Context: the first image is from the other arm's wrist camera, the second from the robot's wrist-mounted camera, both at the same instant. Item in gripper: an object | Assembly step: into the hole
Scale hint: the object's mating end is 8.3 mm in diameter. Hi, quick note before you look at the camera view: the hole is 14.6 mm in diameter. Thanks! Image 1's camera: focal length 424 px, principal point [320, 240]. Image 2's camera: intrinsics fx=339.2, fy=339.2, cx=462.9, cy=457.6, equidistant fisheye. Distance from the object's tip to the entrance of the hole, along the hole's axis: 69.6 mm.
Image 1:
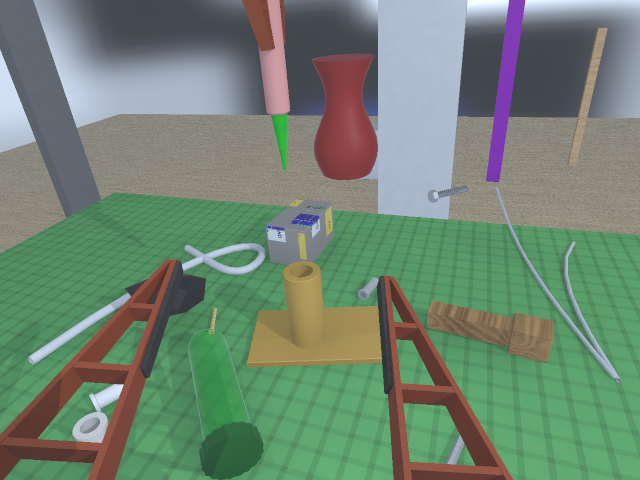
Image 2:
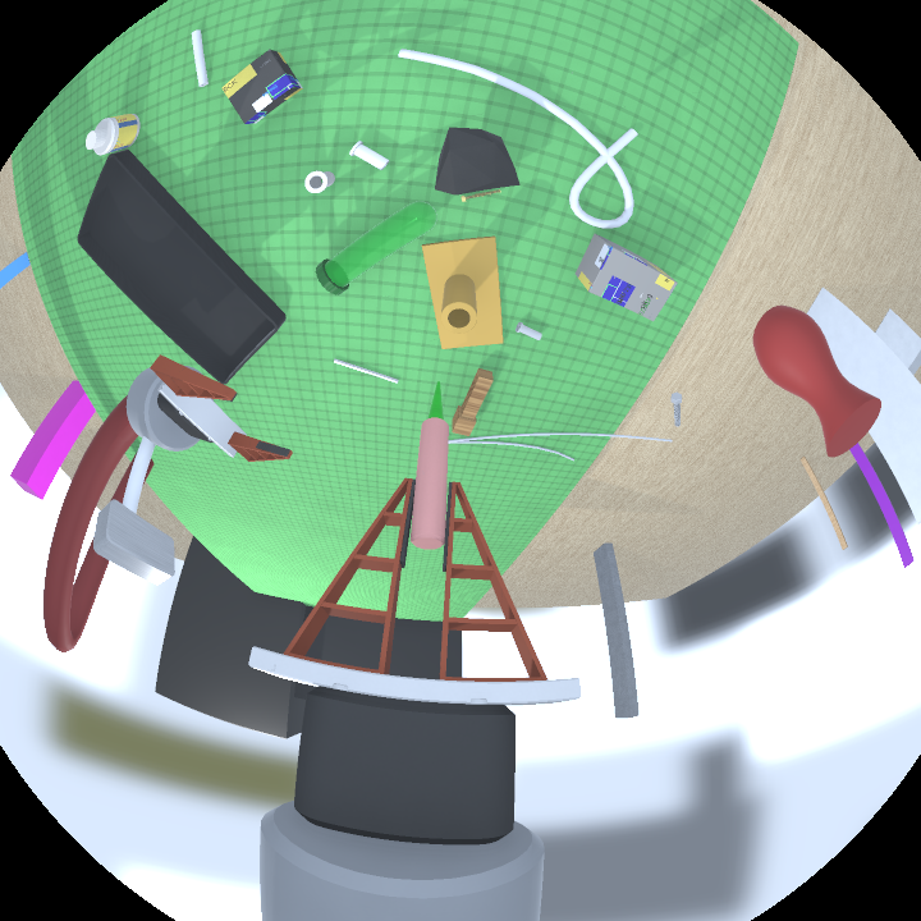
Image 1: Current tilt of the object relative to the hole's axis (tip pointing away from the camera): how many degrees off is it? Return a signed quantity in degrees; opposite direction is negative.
0

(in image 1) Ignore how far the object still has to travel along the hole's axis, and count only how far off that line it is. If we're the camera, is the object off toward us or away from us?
toward us

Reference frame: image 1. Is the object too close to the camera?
Yes.

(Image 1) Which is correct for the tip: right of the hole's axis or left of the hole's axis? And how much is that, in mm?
3 mm left
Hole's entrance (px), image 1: [301, 270]
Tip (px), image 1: [285, 170]
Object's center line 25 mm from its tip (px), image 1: [279, 122]
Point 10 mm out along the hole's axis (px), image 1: [299, 257]
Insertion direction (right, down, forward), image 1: [0.07, 0.88, 0.48]
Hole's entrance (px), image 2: [459, 318]
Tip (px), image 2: [438, 382]
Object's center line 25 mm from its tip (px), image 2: [435, 418]
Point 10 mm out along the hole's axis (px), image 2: [458, 325]
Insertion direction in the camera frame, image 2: [0.00, -0.78, 0.63]
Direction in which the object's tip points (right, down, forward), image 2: [0.00, -0.78, 0.63]
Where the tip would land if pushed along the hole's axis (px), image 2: [444, 317]
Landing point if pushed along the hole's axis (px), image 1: [297, 279]
